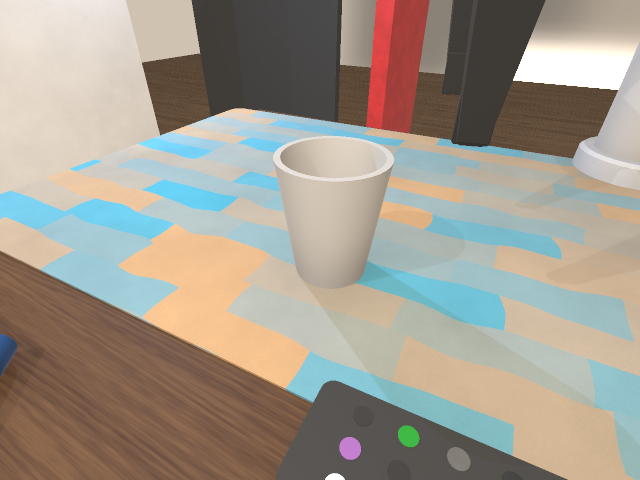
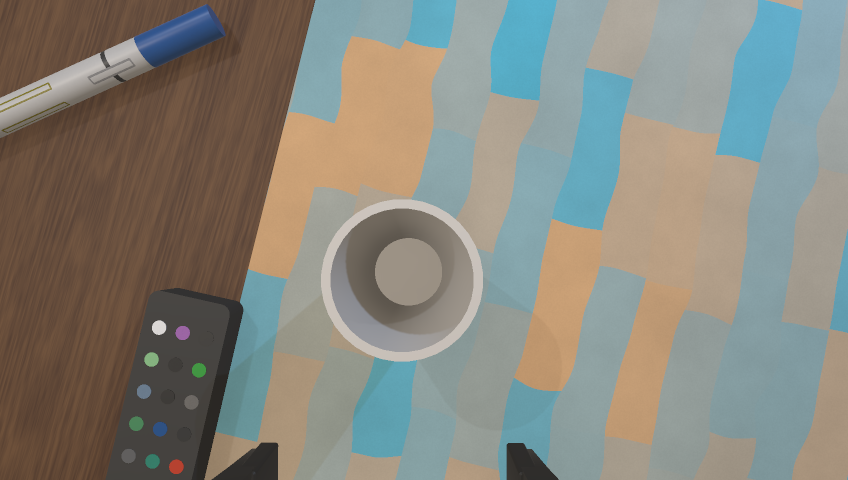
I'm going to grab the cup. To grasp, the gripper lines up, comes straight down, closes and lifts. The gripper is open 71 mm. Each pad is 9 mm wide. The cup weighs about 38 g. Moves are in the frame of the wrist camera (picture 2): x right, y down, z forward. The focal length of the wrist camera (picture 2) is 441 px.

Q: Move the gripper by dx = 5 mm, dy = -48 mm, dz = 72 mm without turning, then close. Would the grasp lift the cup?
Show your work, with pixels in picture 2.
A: Open fingertips: (338, 284) and (487, 285)
Their height above the table: 25 mm
Way in: clear.
The fingers overlap it by 46 mm from their tips.
Width at the pads: 57 mm
Once gripped, the pads press on it head-on.
Weight: about 38 g
Center of mass: (406, 274), 5 mm horizontally from the middle of where it's gripped
The pads can hold that.
Answer: Yes.

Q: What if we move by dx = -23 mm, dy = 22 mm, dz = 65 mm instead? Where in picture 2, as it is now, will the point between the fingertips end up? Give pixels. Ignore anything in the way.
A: (353, 438)

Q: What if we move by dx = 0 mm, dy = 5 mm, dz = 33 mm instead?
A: (398, 432)

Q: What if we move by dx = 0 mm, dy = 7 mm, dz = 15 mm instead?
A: (395, 460)
